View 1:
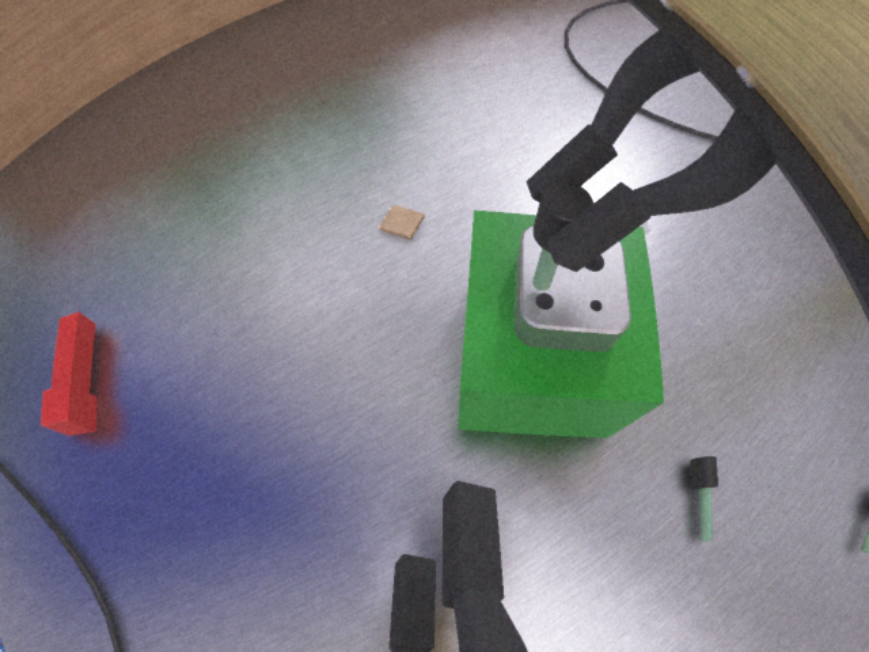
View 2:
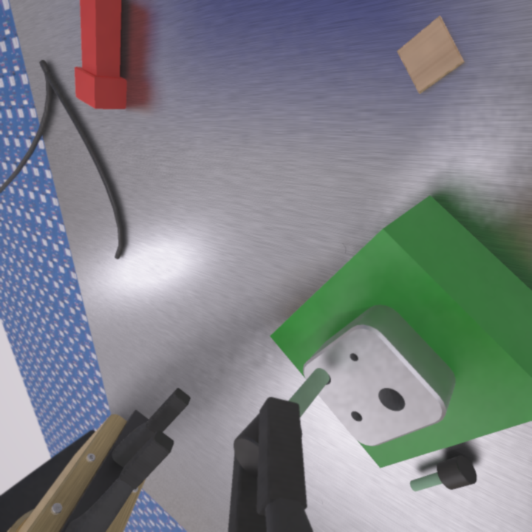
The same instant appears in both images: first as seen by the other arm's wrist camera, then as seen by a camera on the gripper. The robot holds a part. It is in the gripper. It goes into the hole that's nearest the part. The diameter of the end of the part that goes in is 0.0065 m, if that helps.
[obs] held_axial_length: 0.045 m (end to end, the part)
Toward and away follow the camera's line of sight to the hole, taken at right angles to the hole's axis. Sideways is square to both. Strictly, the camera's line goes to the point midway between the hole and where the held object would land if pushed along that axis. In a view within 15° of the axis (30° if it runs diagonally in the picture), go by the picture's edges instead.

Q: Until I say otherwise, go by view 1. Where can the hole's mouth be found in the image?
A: [544, 301]
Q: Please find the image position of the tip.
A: [541, 284]
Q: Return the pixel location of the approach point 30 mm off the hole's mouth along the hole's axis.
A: [561, 254]
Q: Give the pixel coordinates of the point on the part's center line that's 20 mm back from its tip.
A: [551, 251]
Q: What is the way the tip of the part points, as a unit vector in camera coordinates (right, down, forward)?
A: [0.02, 0.43, 0.90]
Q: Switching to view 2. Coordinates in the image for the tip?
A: [322, 374]
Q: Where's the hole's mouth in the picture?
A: [323, 377]
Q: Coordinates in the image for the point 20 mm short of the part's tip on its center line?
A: [296, 406]
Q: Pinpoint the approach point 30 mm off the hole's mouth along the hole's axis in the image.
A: [281, 427]
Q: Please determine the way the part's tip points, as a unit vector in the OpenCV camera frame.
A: [0.58, -0.31, 0.76]
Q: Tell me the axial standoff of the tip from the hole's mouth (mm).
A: 4
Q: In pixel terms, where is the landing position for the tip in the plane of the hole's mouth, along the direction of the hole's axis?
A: [327, 369]
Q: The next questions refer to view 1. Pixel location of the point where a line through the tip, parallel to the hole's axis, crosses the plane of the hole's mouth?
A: [539, 289]
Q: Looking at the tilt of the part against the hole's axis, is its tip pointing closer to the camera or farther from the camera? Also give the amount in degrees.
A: 1° closer
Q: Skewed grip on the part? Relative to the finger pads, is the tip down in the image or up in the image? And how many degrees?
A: 3° up
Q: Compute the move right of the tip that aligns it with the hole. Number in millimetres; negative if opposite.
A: +3
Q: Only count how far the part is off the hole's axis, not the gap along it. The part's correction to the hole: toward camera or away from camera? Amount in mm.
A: Toward camera, 4 mm.
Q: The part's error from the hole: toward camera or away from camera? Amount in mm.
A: Away from camera, 4 mm.
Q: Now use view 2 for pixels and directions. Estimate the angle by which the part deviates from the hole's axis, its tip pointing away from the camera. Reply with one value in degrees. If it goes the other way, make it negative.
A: +1
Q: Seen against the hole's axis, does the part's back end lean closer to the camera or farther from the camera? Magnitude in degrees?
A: 1° closer
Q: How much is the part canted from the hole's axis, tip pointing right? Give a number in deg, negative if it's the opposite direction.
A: -1
